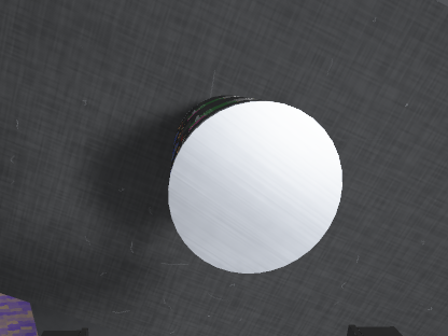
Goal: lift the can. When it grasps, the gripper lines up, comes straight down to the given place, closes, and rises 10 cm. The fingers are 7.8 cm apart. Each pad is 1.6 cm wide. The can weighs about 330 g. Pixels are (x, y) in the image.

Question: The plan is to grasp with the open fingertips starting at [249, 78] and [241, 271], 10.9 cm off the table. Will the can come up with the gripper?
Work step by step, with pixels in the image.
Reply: Way in: clear.
The fingers overlap it by 1.3 cm from their tips.
Width at the pads: 6.5 cm
Once gripped, the pads press on it head-on.
Weight: about 330 g
Center of mass: [235, 166], 0.2 cm horizontally from the middle of where it's gripped
The pads can hold that.
Answer: Yes.
